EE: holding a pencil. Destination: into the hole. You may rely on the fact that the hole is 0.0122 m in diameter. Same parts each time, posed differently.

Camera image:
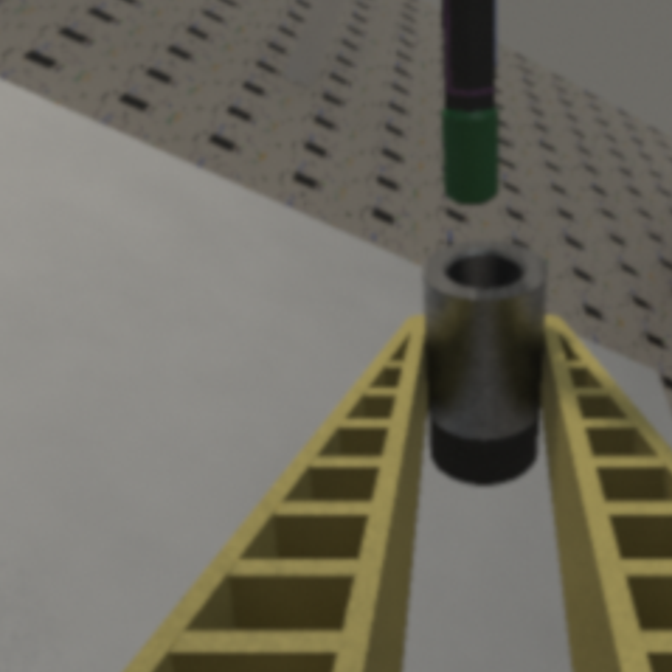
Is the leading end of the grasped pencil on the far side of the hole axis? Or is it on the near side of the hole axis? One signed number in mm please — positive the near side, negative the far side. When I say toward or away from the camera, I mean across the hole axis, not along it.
-0.8

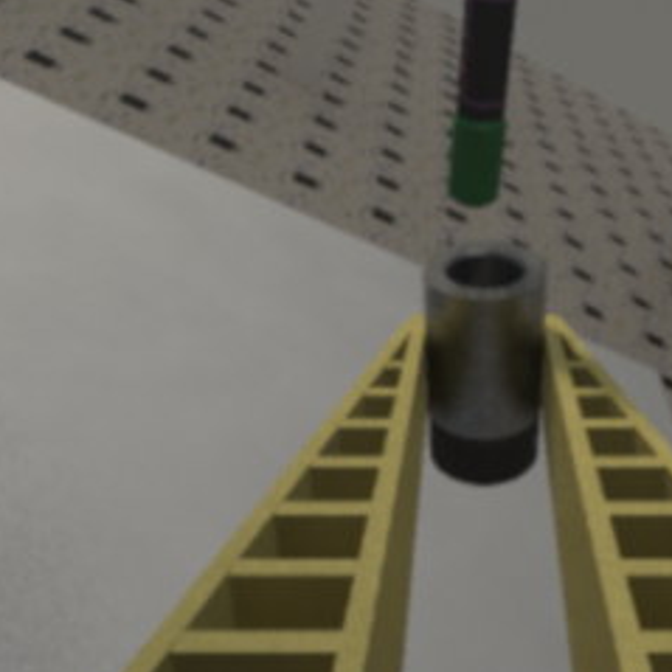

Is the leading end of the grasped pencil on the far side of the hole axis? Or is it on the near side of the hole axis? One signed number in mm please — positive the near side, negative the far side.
-7.4

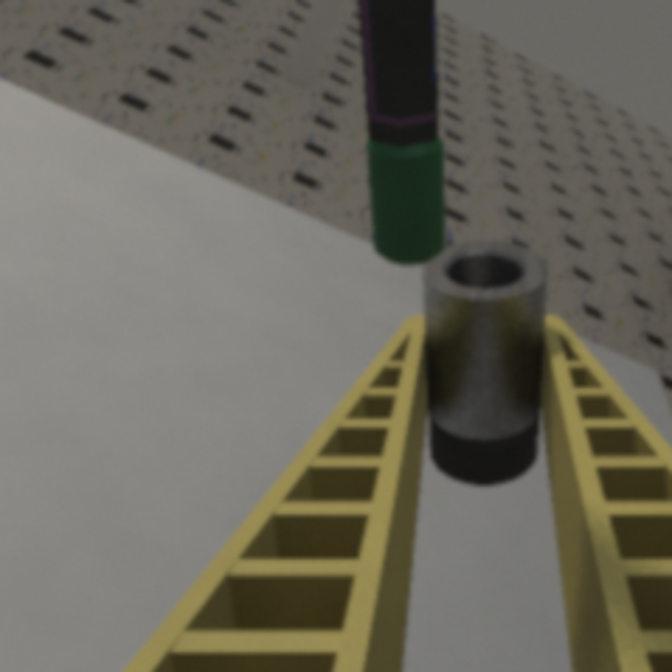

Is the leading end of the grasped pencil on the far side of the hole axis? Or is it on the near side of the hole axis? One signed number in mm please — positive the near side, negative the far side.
+31.6

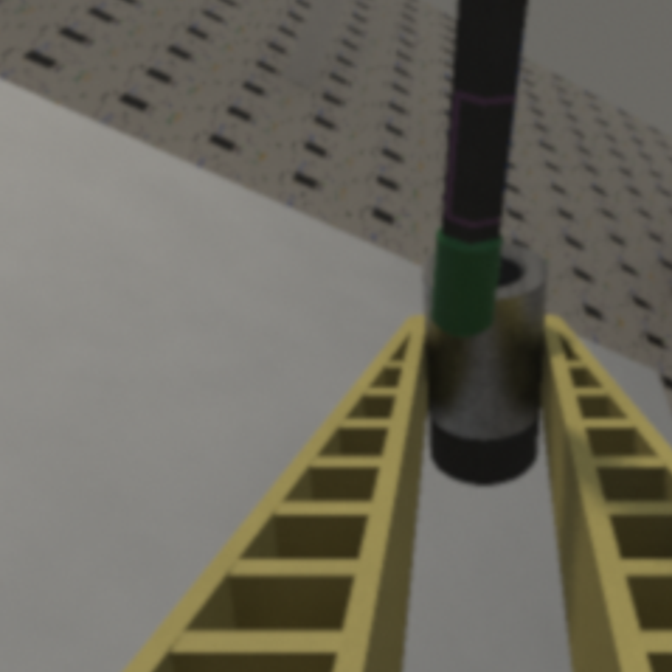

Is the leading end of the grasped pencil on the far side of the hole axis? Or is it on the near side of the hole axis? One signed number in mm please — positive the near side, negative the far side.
+24.2
